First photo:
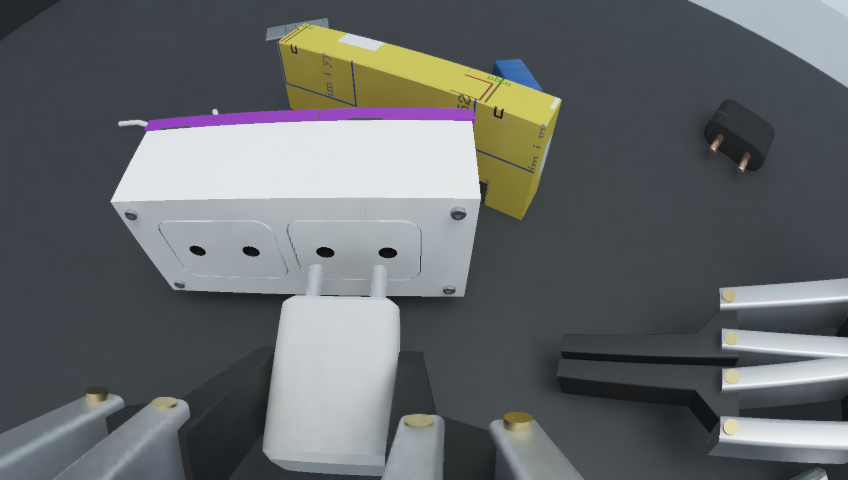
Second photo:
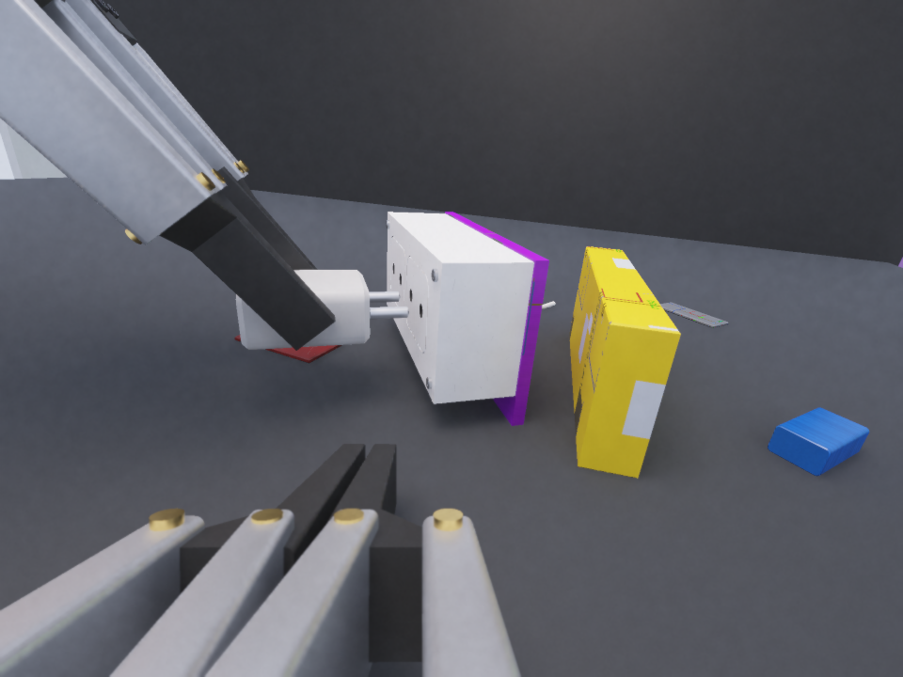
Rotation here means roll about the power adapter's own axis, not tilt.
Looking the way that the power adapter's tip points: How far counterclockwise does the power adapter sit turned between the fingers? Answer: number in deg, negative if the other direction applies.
0
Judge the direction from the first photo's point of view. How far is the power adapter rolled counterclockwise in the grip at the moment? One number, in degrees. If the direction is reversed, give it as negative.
0
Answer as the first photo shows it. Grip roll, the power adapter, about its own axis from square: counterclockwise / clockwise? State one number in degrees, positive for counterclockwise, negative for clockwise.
0
